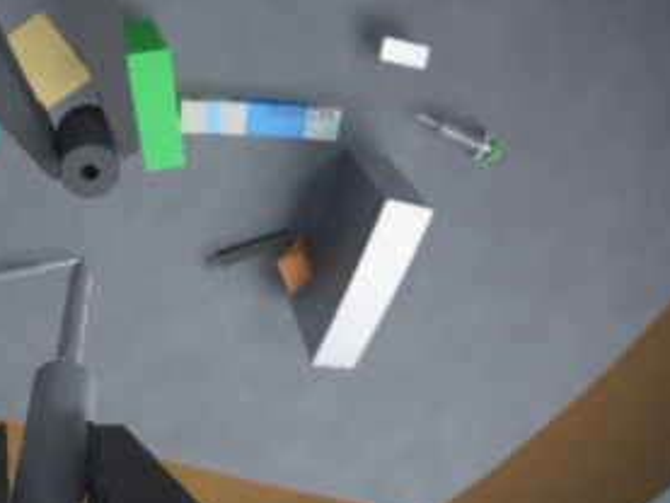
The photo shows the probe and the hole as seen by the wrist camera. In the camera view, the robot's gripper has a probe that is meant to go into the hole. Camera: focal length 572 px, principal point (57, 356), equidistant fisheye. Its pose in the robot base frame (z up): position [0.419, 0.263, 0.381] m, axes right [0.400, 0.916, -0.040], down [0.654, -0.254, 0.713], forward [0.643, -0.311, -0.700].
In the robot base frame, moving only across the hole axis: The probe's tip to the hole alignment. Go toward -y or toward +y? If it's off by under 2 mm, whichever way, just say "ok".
ok
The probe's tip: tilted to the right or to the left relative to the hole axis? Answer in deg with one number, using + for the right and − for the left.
5
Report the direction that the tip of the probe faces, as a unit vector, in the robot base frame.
[0.02, 0.08, -1.00]
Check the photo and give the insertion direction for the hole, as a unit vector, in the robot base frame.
[-0.01, 0.00, -1.00]
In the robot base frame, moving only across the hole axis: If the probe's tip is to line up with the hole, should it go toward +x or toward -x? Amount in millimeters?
+x, 0.6 mm
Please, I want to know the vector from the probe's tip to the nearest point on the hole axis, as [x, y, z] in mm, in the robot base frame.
[0.6, 1.5, 0.0]
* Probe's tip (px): (82, 256)
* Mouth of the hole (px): (89, 172)
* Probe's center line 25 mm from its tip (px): (70, 343)
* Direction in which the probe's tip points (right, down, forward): [0.12, -0.72, 0.68]
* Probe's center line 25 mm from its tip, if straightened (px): (82, 344)
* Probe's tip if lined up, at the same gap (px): (90, 256)
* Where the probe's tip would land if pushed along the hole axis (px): (83, 172)
